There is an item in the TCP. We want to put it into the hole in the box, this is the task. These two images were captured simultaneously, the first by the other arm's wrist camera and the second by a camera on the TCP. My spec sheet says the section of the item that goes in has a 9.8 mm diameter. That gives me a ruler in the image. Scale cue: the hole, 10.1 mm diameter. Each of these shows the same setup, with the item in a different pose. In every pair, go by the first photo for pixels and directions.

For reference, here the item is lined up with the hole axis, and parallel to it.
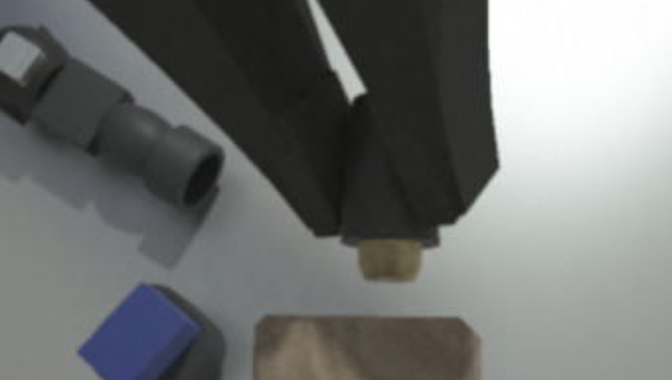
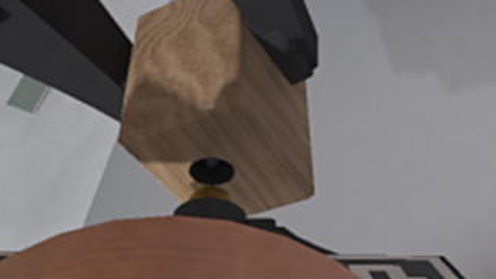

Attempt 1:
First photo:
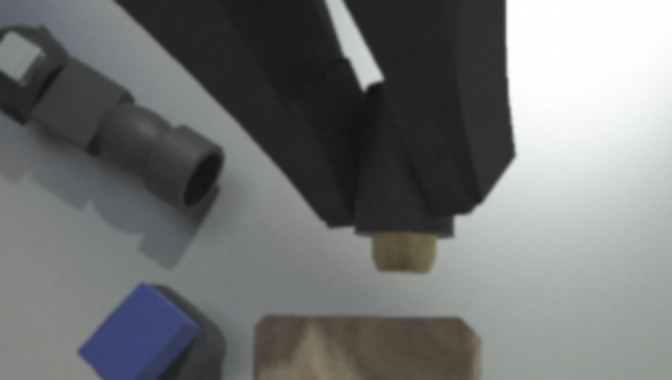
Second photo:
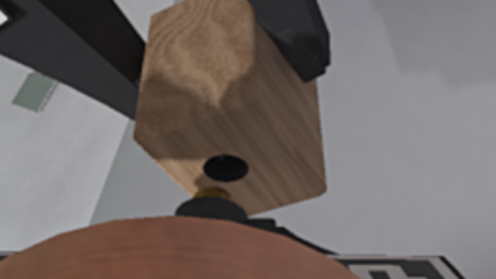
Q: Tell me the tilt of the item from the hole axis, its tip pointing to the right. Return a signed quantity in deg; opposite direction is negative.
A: 0
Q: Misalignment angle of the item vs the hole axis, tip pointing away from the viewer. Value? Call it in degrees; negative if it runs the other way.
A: 4
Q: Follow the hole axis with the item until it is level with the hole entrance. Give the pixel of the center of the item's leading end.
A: (402, 322)
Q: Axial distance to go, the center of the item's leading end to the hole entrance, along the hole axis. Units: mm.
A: 8 mm

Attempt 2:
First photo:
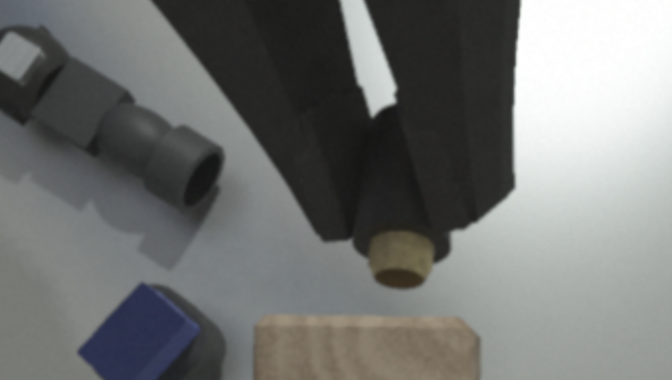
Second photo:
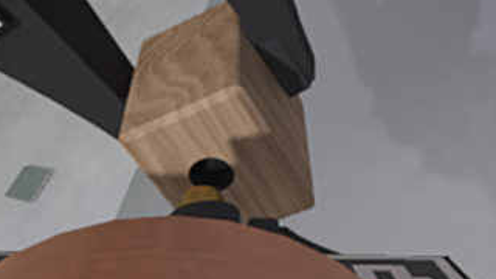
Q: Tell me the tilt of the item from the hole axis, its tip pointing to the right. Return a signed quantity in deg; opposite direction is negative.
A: -3
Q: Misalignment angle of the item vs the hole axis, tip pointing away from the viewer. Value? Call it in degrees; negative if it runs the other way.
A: -18
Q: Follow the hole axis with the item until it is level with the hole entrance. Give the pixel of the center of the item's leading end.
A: (398, 322)
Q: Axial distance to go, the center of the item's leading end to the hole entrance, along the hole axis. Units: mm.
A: 7 mm

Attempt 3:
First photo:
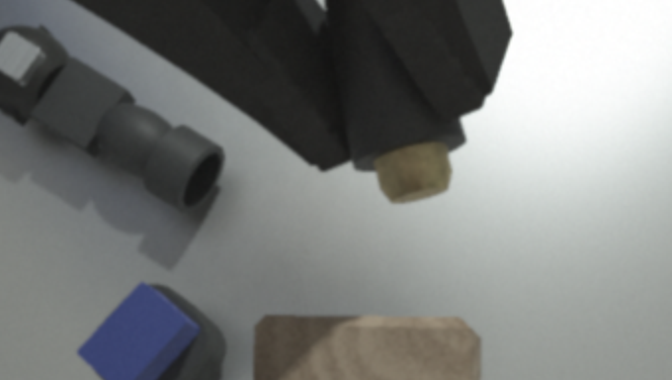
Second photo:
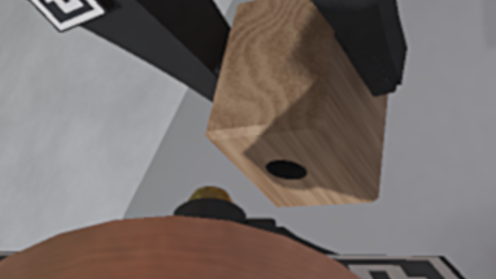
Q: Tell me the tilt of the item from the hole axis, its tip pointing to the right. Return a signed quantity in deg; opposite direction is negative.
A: 14
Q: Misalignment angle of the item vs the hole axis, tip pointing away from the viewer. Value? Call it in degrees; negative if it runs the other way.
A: 3
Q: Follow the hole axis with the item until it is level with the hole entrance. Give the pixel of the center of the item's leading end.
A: (417, 315)
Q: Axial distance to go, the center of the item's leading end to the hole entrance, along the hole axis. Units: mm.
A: 16 mm

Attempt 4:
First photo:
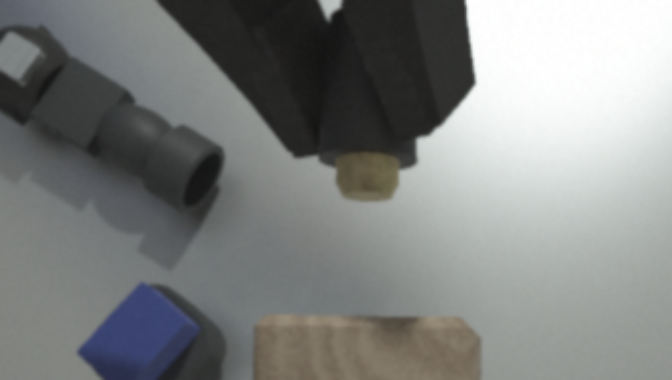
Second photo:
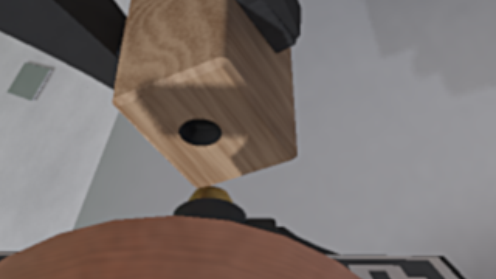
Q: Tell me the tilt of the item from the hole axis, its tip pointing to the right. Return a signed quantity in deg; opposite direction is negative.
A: 0
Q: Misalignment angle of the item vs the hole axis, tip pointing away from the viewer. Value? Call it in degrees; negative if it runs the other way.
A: 0
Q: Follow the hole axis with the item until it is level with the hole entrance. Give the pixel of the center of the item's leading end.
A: (364, 322)
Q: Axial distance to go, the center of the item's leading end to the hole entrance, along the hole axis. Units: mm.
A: 19 mm
